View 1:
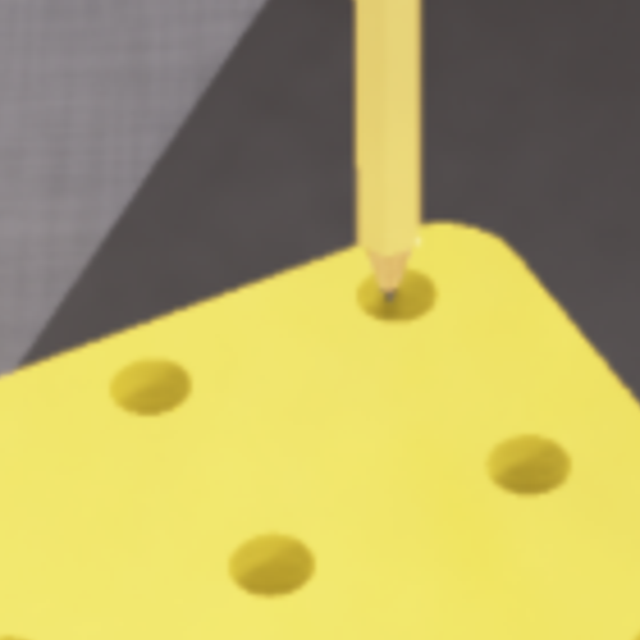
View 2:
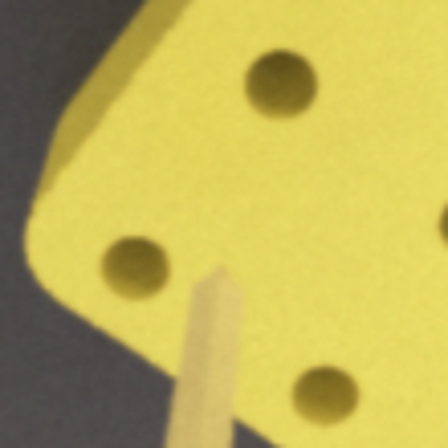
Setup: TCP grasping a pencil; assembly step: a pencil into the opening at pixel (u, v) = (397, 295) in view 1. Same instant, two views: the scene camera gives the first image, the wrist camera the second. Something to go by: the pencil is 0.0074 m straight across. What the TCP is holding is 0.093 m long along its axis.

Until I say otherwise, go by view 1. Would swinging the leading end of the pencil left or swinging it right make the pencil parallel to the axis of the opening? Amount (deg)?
right, 1 degree
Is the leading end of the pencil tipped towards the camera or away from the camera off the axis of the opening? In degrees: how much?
towards, 2 degrees
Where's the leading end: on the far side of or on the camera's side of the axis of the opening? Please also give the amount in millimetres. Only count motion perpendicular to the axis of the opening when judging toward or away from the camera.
camera's side, 12.5 mm
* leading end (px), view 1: (388, 299)
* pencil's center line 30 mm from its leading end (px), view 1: (387, 80)
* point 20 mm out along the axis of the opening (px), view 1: (394, 162)
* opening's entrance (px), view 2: (135, 268)
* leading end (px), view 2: (220, 269)
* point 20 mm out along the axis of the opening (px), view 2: (125, 335)
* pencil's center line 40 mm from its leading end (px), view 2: (201, 425)
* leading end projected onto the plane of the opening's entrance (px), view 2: (222, 235)
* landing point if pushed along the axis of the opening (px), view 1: (390, 368)
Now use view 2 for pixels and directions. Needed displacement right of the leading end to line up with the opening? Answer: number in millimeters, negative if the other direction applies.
-11.0
